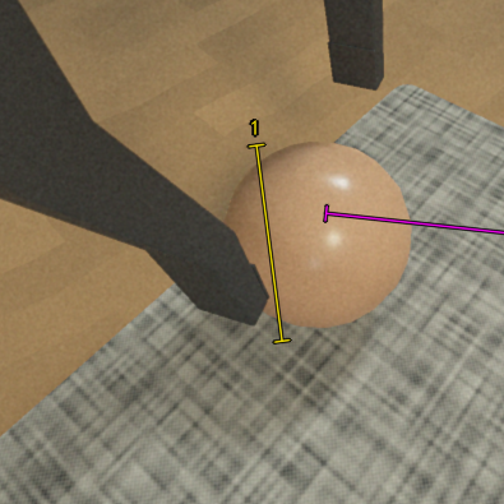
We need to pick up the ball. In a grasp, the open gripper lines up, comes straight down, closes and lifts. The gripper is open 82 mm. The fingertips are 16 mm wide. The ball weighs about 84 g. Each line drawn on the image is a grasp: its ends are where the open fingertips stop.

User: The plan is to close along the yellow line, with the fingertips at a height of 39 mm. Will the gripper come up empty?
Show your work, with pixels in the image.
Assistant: Open fingertips: [256, 145] and [282, 341]
Way in: clear.
The fingers overlap it by 23 mm from their tips.
Width at the pads: 58 mm
Once gripped, the pads press on it about 20° from head-on.
Weight: about 84 g
Center of mass: [319, 234], 17 mm horizontally from the middle of where it's gripped
The pads can hold that.
Answer: No.
